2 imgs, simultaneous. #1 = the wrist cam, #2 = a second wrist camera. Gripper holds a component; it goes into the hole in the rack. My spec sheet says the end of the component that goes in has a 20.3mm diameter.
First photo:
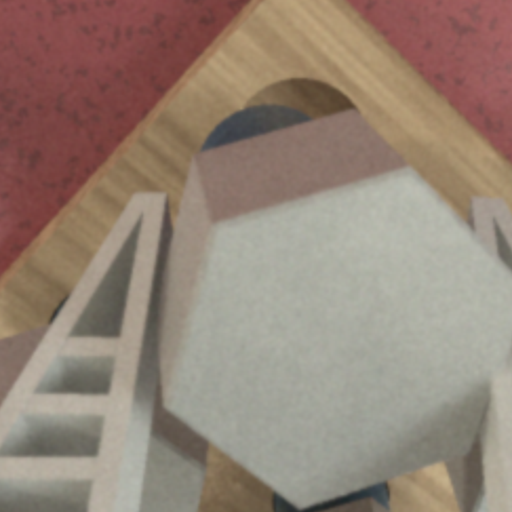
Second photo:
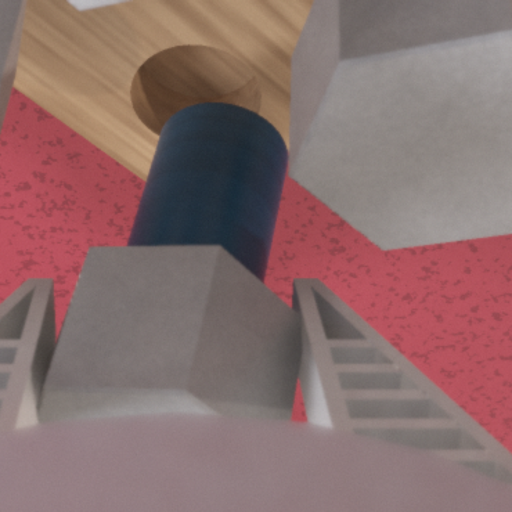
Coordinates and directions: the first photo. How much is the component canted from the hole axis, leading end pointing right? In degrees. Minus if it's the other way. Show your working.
Leading end at (265, 170)
50 mm back along its center line: (336, 315)
If it were straight, that would be at (275, 327)
The difference has a component of 61.4 px right
At about 10.31 px/mm, that's 61.4 / 10.31 = 6.0 mm
Its tail end leans asin(6.0 / 50) = 7° that way, so its leading end points left
Final answer: -7
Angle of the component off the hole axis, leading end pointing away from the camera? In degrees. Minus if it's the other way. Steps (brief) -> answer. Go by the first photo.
If it were straight, the component would be seen about 18° from end-on
It's seen about 18° from end-on
Its tail end leans 18 - 18 = 0°
Final answer: 0
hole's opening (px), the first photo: (299, 146)
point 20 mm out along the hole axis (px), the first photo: (307, 188)
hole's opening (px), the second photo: (195, 97)
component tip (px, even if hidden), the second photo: (225, 143)
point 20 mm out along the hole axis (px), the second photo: (186, 185)
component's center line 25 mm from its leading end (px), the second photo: (195, 264)
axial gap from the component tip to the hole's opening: 10.8 mm
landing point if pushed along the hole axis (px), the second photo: (229, 97)
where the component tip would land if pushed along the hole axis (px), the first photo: (264, 149)
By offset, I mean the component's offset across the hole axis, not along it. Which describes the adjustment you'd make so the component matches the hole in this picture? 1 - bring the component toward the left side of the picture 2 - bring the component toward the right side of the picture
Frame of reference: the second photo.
1
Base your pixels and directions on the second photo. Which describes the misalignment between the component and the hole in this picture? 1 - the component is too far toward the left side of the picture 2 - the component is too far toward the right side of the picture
2
